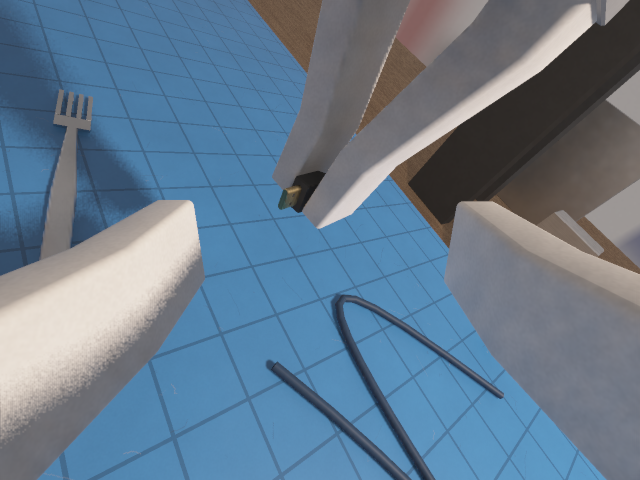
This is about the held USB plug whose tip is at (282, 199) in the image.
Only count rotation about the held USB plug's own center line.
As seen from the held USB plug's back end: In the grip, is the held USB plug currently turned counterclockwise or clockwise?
clockwise

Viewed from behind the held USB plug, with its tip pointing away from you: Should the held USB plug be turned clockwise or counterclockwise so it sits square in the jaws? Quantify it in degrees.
counterclockwise, 9°
